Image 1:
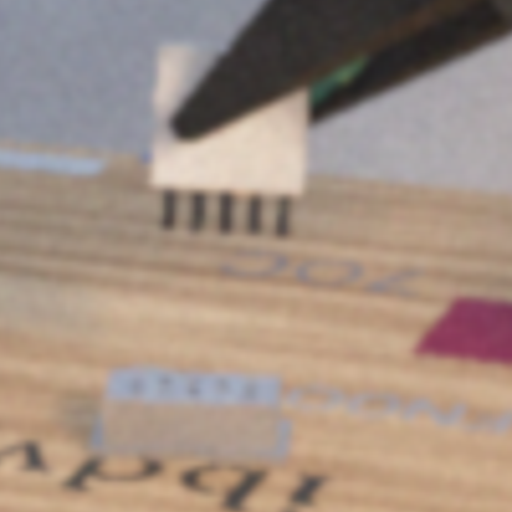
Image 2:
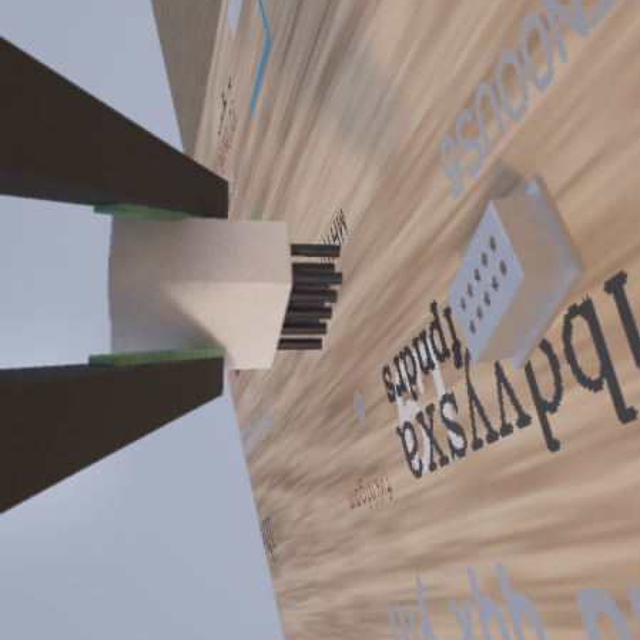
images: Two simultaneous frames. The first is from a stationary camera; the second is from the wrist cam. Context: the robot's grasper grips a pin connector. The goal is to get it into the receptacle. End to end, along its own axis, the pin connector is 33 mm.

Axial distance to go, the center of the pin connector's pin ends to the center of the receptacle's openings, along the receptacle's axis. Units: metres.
0.0289 m
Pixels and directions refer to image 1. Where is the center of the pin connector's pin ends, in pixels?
(225, 232)
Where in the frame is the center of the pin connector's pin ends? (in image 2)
(329, 299)
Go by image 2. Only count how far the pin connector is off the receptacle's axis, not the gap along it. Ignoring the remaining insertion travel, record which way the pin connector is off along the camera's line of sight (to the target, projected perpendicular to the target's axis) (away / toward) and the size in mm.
Toward, 4.3 mm
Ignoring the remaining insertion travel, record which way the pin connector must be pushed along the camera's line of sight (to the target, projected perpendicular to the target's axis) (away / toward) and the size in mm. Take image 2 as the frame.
Away, 4.3 mm
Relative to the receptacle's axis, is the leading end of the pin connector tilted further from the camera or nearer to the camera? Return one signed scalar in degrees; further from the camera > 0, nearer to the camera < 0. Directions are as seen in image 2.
-4.5
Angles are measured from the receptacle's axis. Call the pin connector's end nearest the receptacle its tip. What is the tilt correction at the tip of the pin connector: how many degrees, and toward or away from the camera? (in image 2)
4.5° away from the camera
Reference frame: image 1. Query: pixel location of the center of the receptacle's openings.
(193, 386)
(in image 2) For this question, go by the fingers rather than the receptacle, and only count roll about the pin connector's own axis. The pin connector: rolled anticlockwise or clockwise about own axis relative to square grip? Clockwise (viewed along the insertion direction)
anticlockwise
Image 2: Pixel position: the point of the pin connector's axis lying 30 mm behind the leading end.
(131, 296)
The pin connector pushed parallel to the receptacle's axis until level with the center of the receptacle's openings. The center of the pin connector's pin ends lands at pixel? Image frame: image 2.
(488, 271)
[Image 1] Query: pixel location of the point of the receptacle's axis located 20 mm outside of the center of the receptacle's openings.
(195, 280)
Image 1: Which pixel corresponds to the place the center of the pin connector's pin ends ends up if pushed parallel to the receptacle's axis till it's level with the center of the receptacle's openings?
(221, 387)
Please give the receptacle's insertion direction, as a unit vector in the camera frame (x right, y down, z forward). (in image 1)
[-0.02, 0.95, 0.31]
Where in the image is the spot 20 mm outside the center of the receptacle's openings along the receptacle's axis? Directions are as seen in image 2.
(376, 306)
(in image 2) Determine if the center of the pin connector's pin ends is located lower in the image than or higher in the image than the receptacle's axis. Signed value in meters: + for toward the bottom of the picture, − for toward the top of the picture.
-0.0025
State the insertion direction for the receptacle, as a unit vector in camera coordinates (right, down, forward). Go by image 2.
[0.88, -0.15, 0.44]
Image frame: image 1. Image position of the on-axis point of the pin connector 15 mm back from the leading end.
(230, 148)
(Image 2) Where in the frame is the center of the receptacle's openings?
(480, 287)
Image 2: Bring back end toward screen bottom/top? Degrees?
Toward screen bottom, 10.9°
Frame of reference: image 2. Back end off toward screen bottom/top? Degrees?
Toward screen top, 10.9°
